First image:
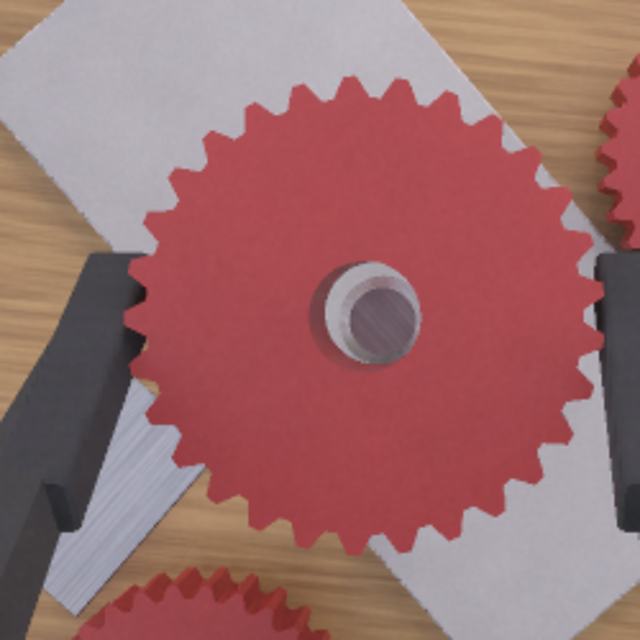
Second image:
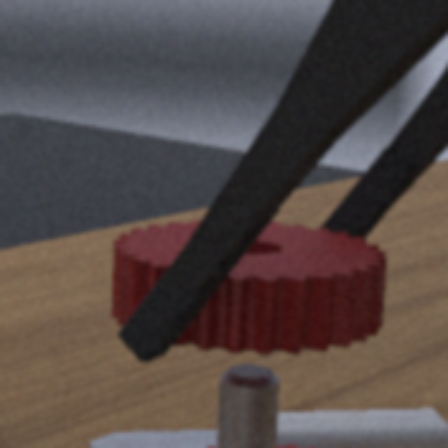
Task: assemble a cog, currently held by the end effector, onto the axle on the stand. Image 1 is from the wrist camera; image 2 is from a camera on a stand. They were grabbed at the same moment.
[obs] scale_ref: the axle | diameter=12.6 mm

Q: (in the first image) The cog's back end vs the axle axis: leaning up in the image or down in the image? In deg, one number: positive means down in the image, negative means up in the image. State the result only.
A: 0
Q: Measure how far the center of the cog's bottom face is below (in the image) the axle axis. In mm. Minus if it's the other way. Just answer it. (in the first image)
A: -1
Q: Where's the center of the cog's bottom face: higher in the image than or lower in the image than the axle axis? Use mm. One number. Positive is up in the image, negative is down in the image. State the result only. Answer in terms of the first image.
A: 1
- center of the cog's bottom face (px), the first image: (376, 313)
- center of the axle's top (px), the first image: (382, 321)
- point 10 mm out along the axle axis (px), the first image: (376, 324)
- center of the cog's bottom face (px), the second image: (247, 316)
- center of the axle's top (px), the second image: (250, 370)
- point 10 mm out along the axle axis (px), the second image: (252, 324)
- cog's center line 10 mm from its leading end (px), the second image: (249, 269)
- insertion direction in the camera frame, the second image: [-0.06, 0.98, 0.18]
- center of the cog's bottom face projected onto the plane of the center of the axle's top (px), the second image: (244, 369)
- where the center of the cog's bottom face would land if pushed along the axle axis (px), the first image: (383, 310)
